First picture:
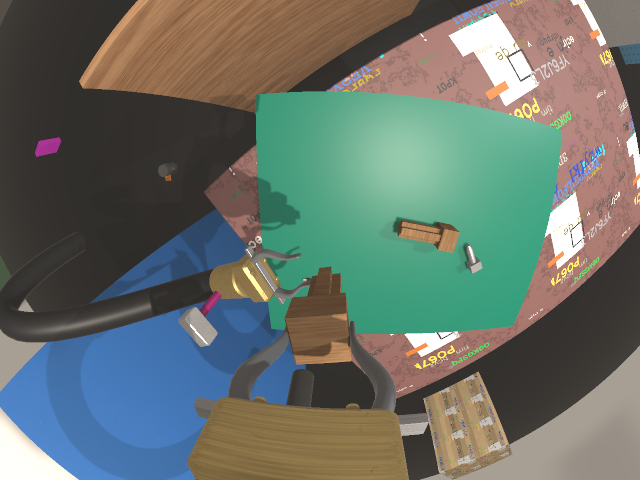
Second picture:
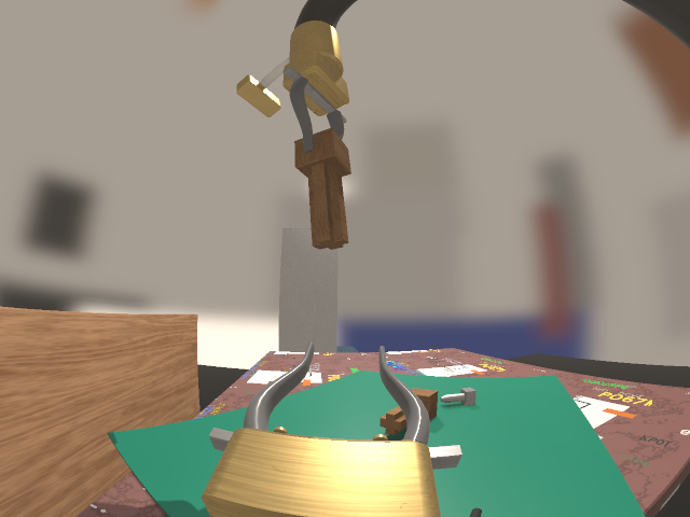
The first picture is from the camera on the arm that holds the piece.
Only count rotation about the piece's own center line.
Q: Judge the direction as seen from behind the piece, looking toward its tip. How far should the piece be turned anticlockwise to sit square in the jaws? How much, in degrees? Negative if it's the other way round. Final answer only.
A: -8.4

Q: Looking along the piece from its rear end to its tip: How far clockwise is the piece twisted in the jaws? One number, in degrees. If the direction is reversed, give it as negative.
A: -8.4

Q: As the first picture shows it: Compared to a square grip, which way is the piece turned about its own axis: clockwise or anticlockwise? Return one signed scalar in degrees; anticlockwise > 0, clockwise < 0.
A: +8.4

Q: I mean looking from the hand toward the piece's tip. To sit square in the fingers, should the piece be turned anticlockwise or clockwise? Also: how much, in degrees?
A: 8.4° clockwise
